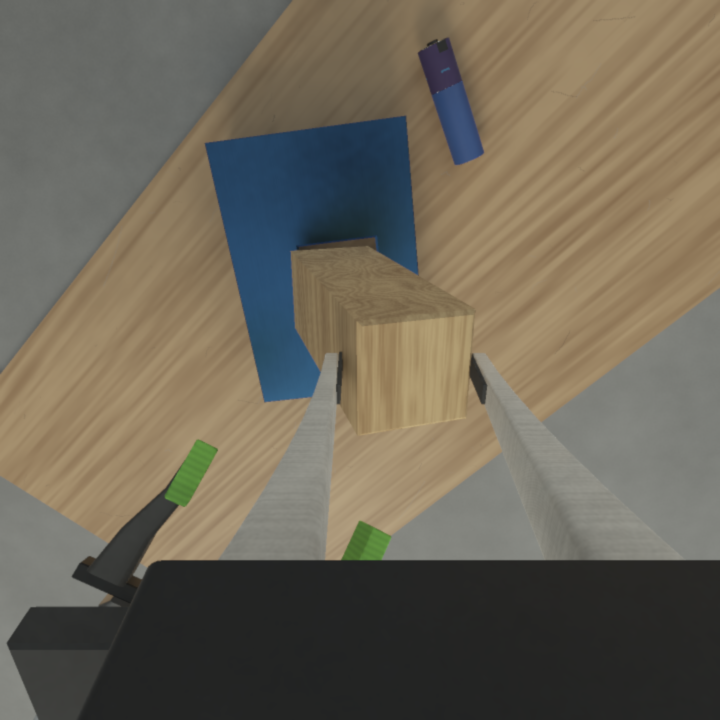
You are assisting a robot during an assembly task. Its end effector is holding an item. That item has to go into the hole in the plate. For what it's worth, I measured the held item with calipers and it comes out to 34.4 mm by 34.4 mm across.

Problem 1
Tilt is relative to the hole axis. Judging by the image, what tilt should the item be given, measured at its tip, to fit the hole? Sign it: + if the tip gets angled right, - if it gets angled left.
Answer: 16.3°
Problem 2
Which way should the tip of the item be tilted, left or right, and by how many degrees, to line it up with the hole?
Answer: Right, 16.3 degrees
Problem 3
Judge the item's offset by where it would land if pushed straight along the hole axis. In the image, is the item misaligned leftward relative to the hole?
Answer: Yes
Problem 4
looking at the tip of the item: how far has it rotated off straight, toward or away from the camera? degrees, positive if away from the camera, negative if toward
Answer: +5.0°
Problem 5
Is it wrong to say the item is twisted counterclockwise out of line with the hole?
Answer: Yes
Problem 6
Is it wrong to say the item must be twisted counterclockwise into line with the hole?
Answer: No
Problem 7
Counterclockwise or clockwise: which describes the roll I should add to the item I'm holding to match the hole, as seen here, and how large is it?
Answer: Counterclockwise, 7.1°.
